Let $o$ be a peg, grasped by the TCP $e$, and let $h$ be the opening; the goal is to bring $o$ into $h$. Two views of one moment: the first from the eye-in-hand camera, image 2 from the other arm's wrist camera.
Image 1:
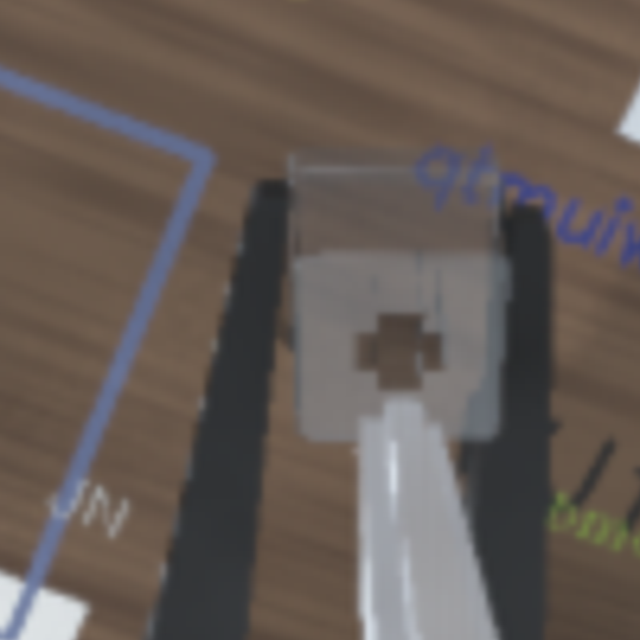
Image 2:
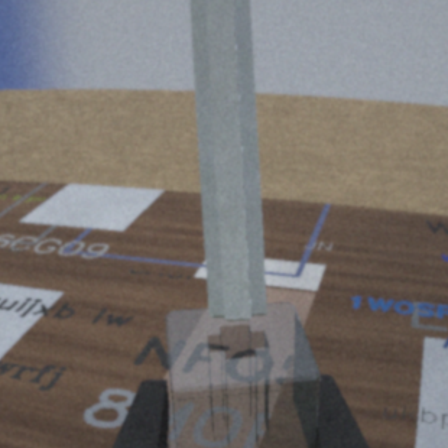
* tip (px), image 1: (398, 438)
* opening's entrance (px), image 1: (400, 351)
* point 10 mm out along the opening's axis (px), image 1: (404, 405)
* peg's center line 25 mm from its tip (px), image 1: (409, 512)
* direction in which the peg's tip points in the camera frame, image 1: [0.01, -0.04, 1.00]
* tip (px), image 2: (238, 314)
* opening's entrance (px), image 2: (237, 341)
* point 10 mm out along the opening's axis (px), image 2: (236, 276)
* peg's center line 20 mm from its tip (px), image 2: (229, 153)
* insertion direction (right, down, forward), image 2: [0.01, 0.87, 0.49]
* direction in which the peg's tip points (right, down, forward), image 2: [0.06, 0.98, 0.20]
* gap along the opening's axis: 7.3 mm
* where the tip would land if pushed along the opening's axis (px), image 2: (239, 362)
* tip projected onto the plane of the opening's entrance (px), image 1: (395, 398)
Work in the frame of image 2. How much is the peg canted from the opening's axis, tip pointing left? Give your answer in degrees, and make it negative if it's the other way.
-2
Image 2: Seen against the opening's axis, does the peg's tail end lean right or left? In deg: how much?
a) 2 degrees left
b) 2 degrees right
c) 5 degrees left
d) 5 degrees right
a
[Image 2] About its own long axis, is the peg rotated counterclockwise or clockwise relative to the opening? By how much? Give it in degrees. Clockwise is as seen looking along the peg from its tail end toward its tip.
8 degrees clockwise
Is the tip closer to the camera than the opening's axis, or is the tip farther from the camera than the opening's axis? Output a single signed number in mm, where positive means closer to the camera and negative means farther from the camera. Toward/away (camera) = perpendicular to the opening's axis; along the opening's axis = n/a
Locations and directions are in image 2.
+4.9
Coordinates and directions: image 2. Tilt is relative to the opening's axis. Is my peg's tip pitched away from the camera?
No.
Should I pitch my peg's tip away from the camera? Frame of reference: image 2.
Yes.
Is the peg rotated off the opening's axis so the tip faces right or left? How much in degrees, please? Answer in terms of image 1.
1 degree left
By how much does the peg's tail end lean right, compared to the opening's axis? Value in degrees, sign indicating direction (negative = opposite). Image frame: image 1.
+1
